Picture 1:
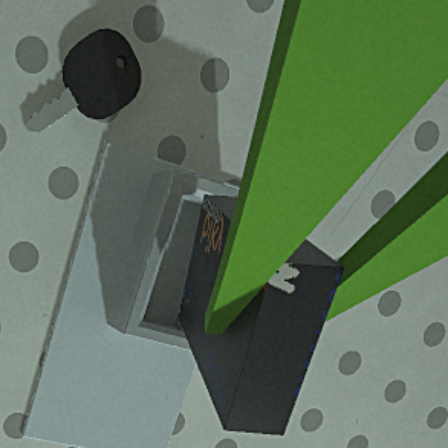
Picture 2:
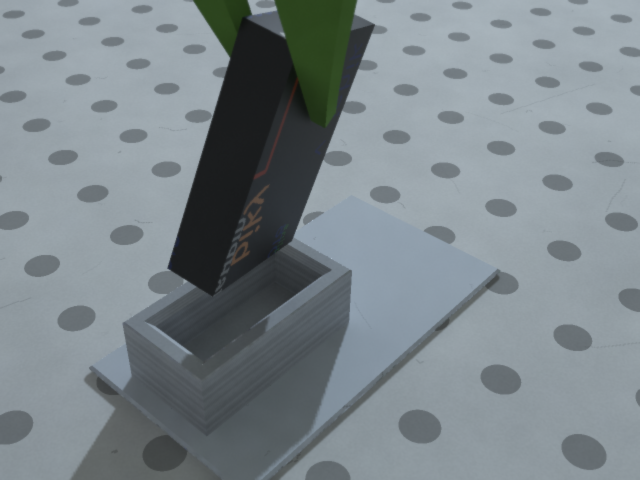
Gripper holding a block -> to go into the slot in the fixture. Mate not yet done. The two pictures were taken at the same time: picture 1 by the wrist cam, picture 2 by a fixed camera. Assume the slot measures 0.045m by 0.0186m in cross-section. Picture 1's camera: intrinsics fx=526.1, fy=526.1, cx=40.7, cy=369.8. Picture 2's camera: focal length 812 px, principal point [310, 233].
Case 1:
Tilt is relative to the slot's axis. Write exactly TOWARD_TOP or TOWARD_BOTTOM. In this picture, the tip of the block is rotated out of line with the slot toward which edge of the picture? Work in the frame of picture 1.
TOWARD_TOP
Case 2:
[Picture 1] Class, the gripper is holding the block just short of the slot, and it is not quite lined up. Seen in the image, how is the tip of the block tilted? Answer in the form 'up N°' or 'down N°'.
up 16°
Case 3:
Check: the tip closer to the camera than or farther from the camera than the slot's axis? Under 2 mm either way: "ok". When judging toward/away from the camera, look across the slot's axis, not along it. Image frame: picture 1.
ok
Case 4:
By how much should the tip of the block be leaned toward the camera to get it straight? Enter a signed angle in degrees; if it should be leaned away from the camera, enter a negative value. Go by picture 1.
11°
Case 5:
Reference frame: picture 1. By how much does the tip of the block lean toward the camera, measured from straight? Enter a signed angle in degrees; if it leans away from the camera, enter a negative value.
-11°
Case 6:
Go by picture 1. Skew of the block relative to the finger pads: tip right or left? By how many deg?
0°
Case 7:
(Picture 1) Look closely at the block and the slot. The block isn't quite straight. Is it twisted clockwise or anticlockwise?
anticlockwise
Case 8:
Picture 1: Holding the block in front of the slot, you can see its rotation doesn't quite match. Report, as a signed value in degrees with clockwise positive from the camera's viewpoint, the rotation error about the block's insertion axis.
-13 degrees
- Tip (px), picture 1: [212, 261]
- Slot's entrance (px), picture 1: [188, 265]
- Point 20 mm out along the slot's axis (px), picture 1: [217, 270]
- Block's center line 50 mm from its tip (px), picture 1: [259, 329]
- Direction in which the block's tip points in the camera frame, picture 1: [0.06, -0.49, 0.87]
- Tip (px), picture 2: [233, 254]
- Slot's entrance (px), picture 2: [241, 294]
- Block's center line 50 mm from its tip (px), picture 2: [295, 77]
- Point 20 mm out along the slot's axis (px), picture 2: [238, 236]
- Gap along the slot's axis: 15.9 mm
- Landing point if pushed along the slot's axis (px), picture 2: [236, 300]
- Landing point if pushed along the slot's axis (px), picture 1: [189, 258]
